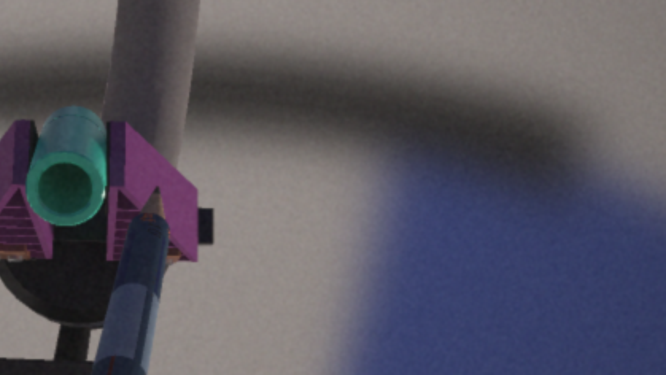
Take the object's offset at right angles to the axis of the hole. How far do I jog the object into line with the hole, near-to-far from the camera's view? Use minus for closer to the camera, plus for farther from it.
+1.2 mm
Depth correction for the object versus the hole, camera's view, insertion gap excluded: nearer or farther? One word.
farther
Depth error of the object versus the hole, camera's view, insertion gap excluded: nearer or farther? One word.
nearer
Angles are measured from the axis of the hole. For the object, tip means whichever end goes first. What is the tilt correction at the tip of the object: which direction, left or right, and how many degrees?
Left, 7°
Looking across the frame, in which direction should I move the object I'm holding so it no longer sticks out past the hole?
To the left.
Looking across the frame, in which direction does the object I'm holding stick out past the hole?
To the right.
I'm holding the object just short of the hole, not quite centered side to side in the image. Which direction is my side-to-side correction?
Leftward.
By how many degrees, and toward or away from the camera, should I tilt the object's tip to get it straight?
6 degrees, away from the camera.
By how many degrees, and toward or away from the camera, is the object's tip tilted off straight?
6 degrees, toward the camera.
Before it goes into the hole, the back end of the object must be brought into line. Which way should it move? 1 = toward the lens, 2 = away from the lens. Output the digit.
1
